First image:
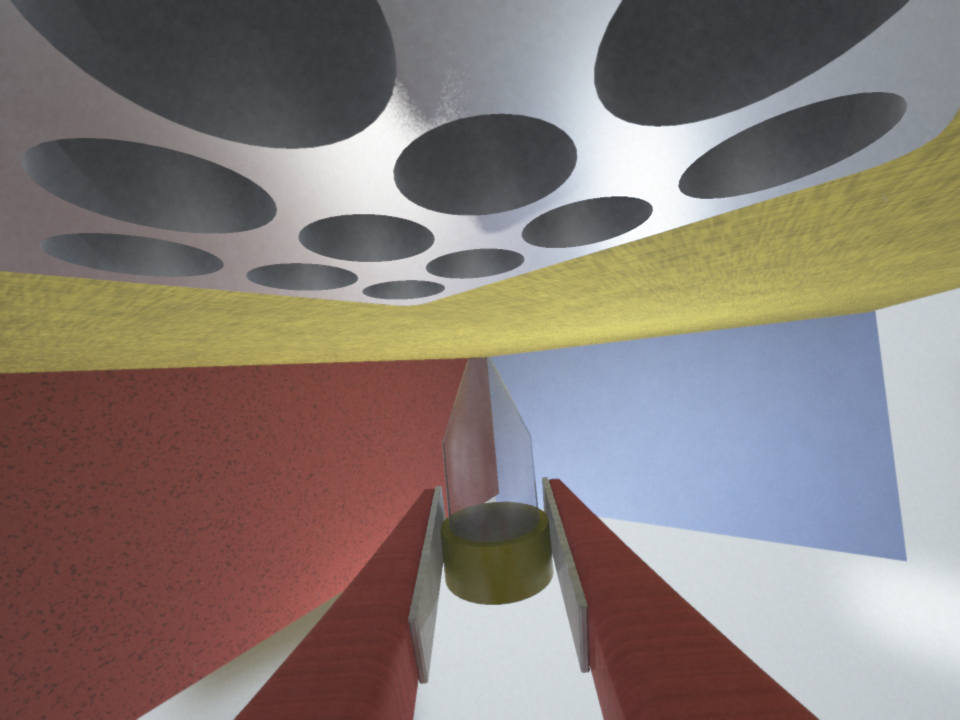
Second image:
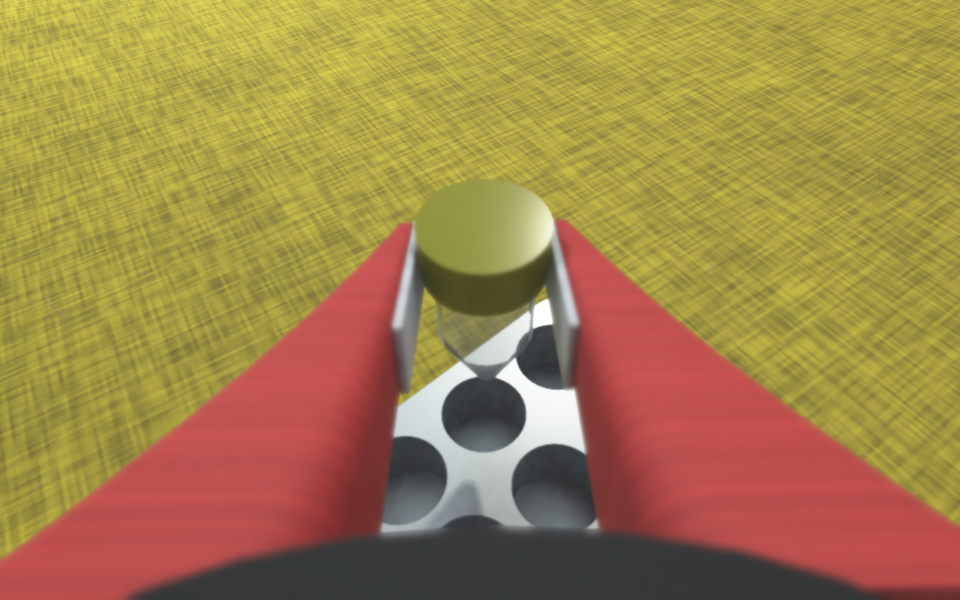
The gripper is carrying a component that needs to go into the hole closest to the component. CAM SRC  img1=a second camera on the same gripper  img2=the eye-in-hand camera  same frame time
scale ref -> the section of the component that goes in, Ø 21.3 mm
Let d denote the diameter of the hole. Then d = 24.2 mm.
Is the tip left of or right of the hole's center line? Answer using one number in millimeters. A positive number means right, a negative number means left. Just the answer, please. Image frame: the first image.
-1.1
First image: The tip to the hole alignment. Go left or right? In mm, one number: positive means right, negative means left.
1.1
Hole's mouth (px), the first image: (475, 265)
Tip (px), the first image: (479, 358)
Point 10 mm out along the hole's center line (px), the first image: (478, 306)
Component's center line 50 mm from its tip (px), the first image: (498, 569)
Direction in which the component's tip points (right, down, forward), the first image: [-0.09, -1.00, 0.03]
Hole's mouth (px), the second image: (483, 412)
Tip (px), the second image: (487, 371)
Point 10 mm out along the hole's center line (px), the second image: (483, 394)
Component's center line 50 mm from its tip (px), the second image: (483, 224)
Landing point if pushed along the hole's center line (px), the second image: (487, 415)
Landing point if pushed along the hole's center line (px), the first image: (470, 264)
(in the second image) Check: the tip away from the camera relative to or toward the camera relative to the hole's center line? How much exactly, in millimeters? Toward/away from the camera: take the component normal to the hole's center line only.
Toward, 0.9 mm
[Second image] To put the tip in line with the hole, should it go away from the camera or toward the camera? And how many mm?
Away, 0.9 mm
